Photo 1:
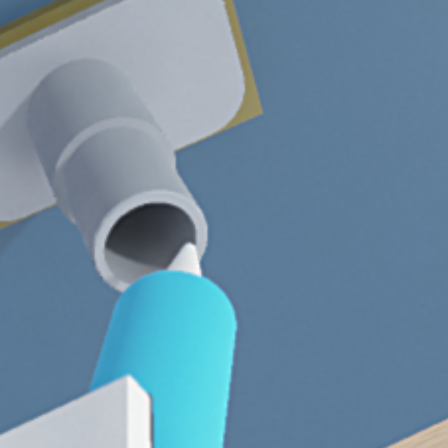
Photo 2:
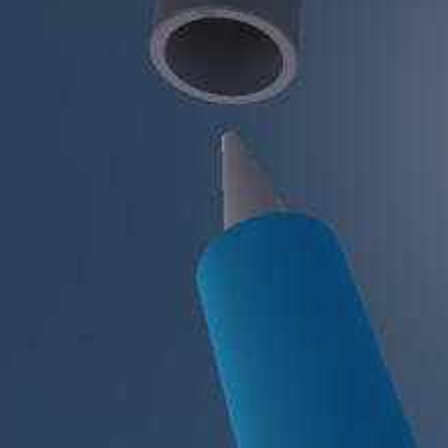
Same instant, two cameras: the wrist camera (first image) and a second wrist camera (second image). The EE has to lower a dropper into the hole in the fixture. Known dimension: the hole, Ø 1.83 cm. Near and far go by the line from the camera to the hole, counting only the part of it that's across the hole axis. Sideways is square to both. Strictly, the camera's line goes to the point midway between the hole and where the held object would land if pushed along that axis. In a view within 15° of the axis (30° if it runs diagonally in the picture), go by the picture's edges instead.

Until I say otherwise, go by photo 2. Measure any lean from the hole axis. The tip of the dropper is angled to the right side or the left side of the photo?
It is angled to the left side.
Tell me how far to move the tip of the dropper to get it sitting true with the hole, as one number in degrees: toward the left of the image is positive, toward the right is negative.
-14°
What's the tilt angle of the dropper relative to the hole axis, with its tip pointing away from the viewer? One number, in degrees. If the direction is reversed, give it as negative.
17
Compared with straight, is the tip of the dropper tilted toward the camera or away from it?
The tip is tilted 17° away from the camera.
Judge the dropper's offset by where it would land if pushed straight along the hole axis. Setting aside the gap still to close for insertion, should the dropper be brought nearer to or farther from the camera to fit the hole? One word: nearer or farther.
nearer
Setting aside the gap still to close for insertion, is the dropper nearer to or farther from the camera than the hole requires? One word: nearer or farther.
farther
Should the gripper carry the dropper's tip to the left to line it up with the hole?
yes
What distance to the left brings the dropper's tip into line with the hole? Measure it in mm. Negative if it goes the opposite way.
2.2
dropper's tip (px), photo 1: (188, 249)
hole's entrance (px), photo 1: (150, 245)
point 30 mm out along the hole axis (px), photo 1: (193, 327)
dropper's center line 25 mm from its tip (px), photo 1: (176, 310)
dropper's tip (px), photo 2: (229, 137)
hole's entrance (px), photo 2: (224, 58)
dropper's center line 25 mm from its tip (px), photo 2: (262, 240)
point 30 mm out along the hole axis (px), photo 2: (205, 213)
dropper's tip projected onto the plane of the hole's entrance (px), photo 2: (235, 84)
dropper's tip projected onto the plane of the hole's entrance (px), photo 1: (173, 221)
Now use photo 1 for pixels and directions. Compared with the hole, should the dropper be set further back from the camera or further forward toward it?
Further back
